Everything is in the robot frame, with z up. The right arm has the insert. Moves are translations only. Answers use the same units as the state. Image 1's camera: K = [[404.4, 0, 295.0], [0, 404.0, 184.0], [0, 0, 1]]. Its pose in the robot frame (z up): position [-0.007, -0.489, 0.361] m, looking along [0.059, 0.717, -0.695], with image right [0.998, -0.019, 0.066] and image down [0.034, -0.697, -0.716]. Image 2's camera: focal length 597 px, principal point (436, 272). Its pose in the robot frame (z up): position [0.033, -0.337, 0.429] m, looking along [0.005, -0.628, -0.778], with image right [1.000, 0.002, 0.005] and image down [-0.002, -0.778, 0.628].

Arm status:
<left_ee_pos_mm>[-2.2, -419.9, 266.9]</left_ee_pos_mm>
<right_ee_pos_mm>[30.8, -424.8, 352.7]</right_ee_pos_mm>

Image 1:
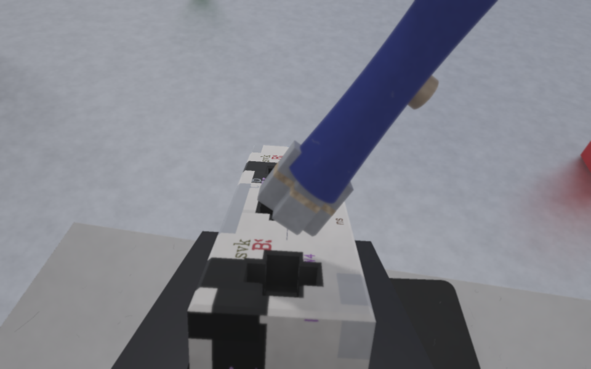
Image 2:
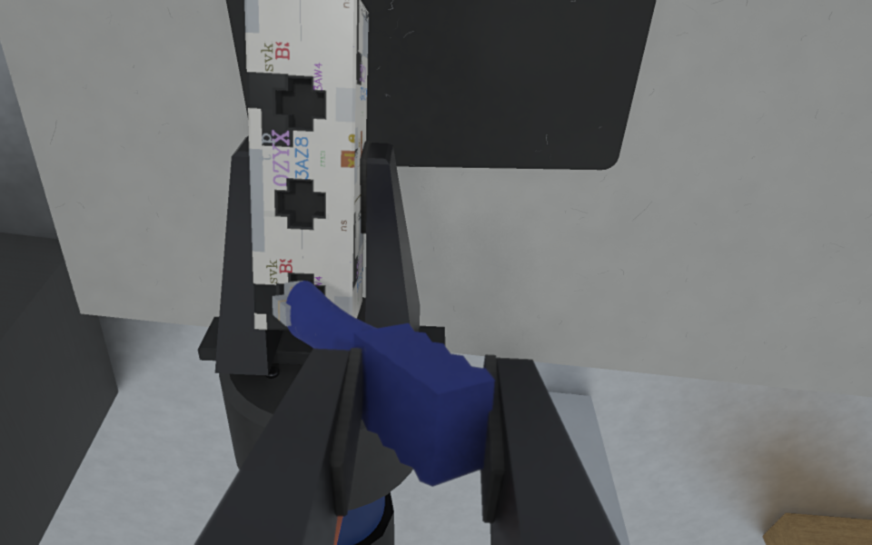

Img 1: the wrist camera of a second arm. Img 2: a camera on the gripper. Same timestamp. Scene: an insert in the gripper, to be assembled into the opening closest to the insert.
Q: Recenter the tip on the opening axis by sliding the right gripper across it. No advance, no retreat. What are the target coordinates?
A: [30.7, -426.5, 353.4]
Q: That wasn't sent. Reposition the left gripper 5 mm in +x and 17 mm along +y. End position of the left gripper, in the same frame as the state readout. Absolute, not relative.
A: [2.8, -402.9, 266.9]
